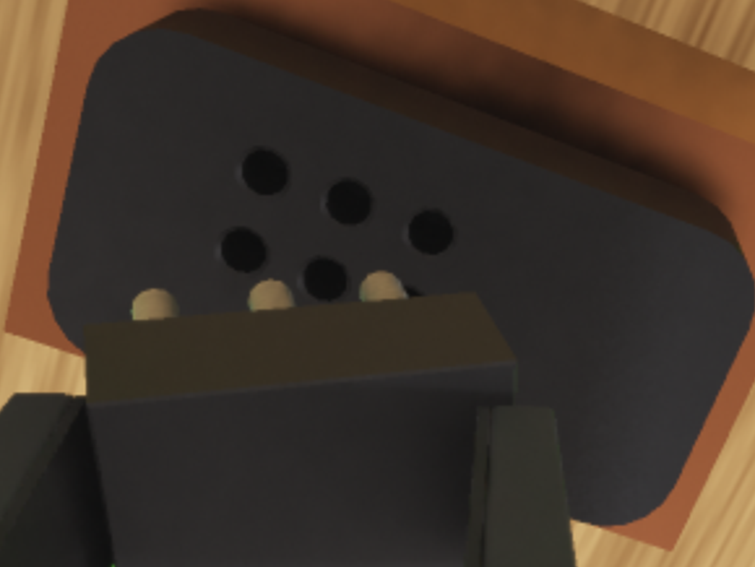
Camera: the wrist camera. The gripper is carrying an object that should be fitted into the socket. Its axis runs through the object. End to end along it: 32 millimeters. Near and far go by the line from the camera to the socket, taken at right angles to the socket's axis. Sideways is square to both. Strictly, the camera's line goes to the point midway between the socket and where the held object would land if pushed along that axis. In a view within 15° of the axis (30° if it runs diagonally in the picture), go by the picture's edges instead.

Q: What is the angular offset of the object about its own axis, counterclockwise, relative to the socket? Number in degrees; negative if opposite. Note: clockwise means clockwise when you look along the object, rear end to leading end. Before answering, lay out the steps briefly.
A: Across its leading end, its midline runs from (146, 361) to (395, 338)
Matched to the socket, that would run from (148, 324) to (390, 372)
So it's rolled about 19° counterclockwise
Answer: +19
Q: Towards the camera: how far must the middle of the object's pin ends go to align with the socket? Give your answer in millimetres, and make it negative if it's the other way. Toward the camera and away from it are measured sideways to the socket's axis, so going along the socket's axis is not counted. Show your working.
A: Leading end at (274, 349), socket at (335, 243)
Gap along the axis ≈ 42.7 mm
Pushed straight in, it lands at (335, 236)
Its miss has a component of 6.0 px closer to the camera
Scale that way ≈ 6.69 px/mm
Offset = 6.0 / 6.69 = 0.9 mm
Answer: -0.9
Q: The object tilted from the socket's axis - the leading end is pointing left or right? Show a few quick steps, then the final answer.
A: Leading end at (274, 349)
30 mm back along its center line: (317, 493)
If it were straight, that would be at (208, 473)
The difference has a component of 105.8 px right
At about 11.16 px/mm, that's 105.8 / 11.16 = 9.5 mm
Its rear end leans asin(9.5 / 30) = 18° that way, so its leading end points left
Answer: left
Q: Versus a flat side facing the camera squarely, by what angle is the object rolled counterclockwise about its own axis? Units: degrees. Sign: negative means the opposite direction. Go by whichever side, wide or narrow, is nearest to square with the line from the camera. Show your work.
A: Across its leading end, its midline runs from (146, 361) to (395, 338)
Square to the camera, that would run from (151, 381) to (393, 318)
So it's rolled about 11° clockwise
Answer: -11
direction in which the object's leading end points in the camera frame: [-0.32, -0.52, 0.79]
